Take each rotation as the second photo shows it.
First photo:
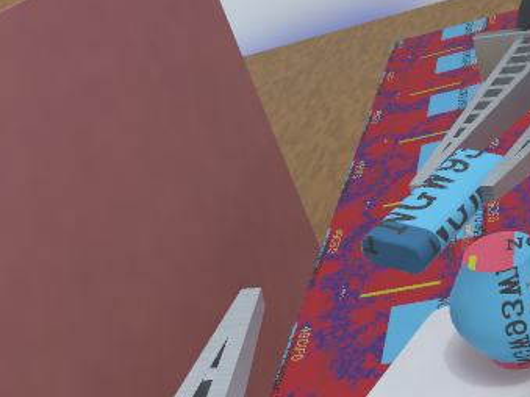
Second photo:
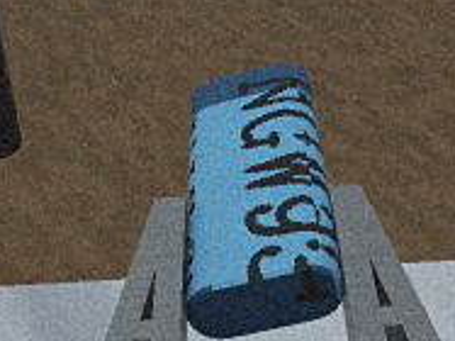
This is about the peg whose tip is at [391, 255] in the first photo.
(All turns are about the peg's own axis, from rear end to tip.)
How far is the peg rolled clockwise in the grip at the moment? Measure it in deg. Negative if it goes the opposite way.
-11
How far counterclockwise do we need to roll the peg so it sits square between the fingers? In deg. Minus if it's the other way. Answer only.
-11
